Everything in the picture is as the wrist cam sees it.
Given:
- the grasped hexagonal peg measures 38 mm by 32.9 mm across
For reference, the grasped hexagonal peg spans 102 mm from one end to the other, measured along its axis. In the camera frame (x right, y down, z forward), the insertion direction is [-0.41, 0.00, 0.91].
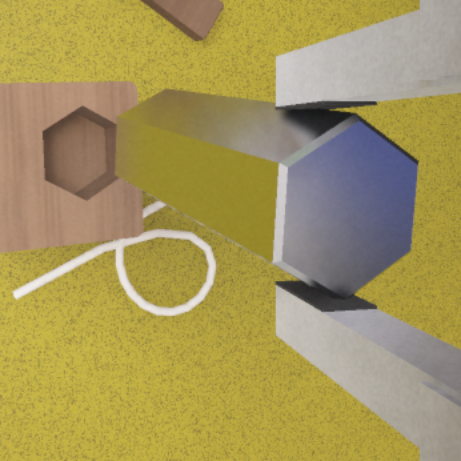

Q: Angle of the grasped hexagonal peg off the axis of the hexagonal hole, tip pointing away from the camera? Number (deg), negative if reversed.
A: 1

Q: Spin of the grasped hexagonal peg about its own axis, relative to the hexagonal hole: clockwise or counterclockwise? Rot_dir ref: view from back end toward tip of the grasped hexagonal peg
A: Clockwise

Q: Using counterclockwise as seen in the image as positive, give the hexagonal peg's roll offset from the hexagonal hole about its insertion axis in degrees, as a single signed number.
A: -3

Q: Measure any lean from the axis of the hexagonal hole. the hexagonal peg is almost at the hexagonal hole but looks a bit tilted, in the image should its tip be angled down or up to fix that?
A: its tip should be angled down.

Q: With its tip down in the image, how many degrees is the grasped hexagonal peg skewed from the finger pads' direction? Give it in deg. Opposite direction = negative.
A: -7
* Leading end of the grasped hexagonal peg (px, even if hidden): [162, 145]
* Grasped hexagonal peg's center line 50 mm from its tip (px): [230, 169]
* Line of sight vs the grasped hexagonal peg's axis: 23°
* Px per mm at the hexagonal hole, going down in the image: 2.2
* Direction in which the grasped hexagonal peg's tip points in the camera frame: [-0.38, -0.12, 0.92]
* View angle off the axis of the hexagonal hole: 16°
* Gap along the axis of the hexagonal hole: 91 mm
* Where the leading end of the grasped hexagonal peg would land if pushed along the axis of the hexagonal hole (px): [84, 143]
